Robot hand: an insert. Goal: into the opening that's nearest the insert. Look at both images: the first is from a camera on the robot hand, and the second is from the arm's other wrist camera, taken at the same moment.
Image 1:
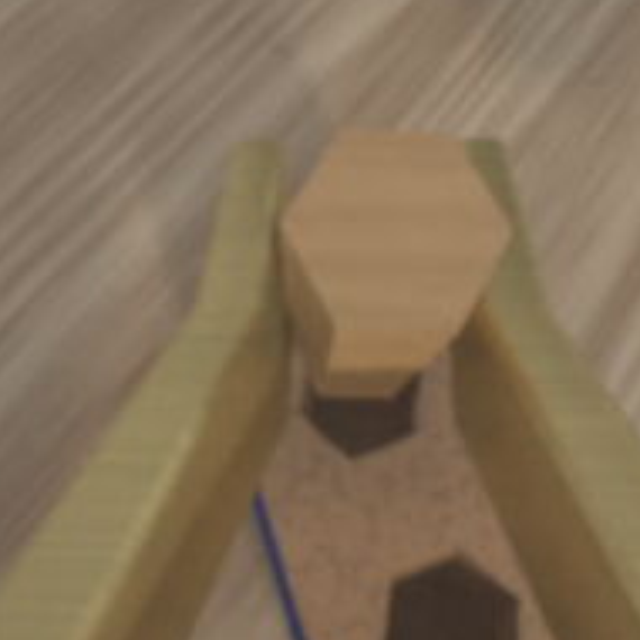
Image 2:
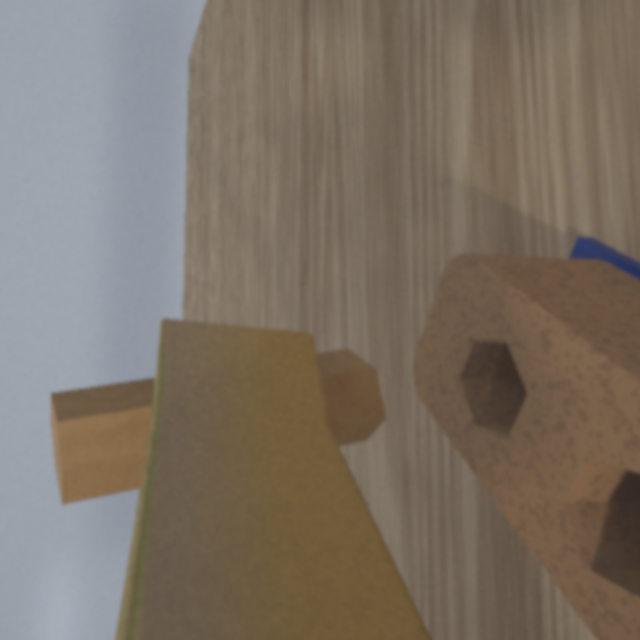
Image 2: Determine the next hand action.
Tilt the insert's tail end 8.9° toward the top of the picture and 8.4° further from the camera, pivoting on its leading end. Roll it 21.4° anticlockwise, as seen from its tail end. Move the insert 0.2 cm toward the top of the picture. Then push it straight in.
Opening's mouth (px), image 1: (360, 389)
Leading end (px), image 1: (355, 334)
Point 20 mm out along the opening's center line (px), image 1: (363, 336)
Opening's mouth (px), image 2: (487, 385)
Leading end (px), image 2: (357, 393)
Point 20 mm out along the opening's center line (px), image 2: (380, 384)
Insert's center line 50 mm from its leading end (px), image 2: (56, 448)
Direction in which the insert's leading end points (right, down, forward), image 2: [0.95, -0.08, 0.31]
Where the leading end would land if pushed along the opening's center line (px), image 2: (487, 394)
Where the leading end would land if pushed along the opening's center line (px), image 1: (353, 398)

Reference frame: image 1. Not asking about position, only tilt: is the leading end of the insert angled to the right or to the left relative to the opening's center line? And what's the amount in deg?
Left, 3.0°
